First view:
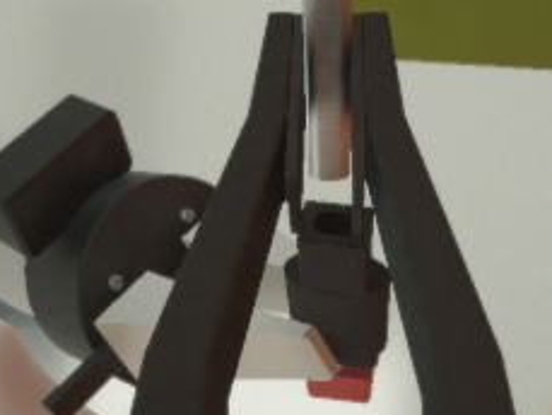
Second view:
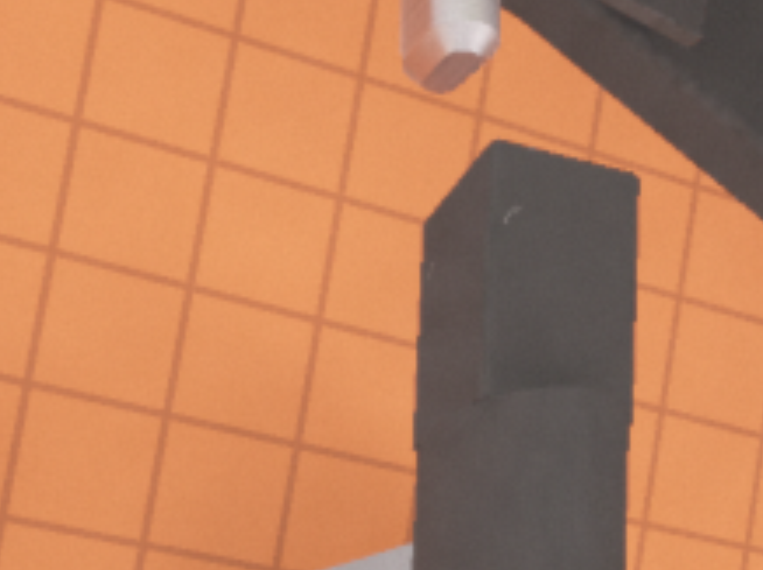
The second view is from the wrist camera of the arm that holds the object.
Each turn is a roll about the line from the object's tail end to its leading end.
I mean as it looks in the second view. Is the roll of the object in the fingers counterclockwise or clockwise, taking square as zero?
clockwise
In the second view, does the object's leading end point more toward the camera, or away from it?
away
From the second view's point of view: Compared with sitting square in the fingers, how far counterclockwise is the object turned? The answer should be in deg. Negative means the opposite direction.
-26
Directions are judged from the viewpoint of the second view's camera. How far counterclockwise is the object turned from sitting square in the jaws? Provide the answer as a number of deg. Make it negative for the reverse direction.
-26
